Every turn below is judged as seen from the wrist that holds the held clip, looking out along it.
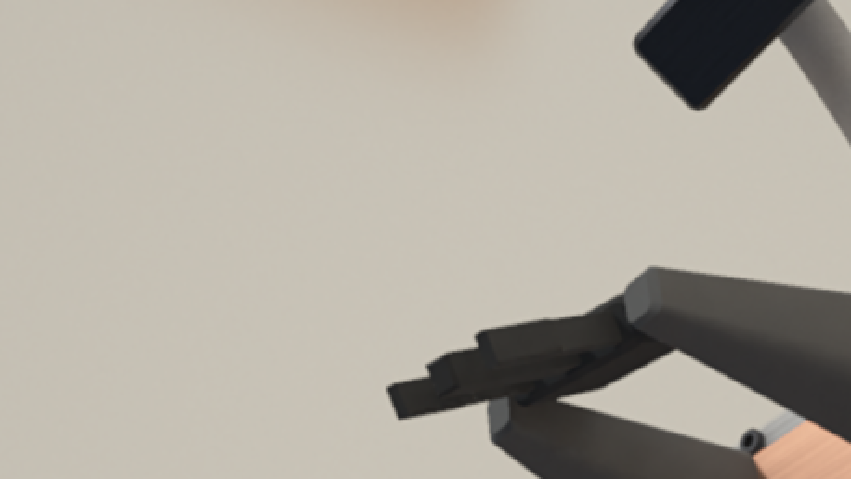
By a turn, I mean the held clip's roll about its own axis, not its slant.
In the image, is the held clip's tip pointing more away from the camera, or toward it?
Toward
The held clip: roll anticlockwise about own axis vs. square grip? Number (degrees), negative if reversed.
9
